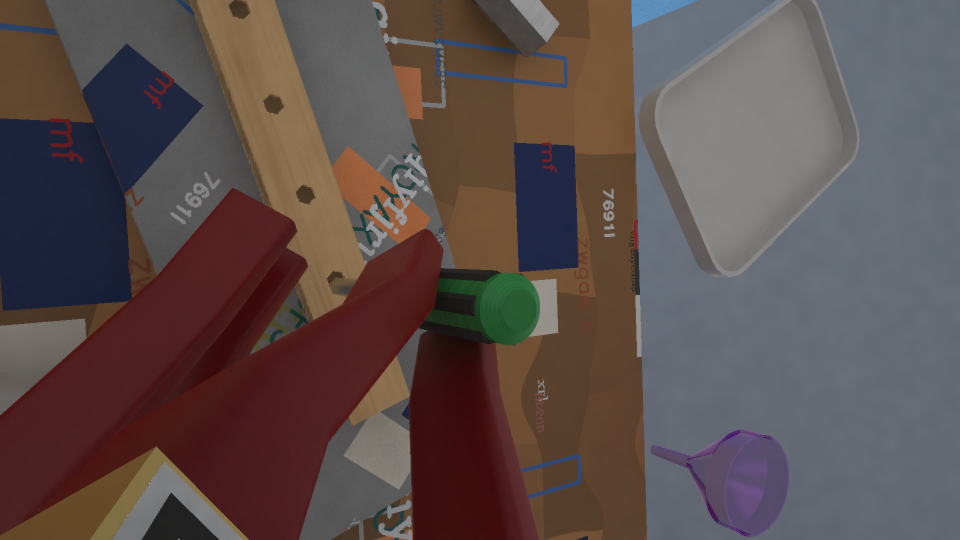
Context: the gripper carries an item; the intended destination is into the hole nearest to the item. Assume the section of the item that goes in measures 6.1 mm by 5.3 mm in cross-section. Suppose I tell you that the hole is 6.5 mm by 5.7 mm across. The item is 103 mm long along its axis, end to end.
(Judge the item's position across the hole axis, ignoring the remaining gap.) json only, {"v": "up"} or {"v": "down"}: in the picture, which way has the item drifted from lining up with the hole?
{"v": "down"}
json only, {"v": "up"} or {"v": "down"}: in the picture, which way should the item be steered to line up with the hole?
{"v": "up"}
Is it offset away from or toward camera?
Toward
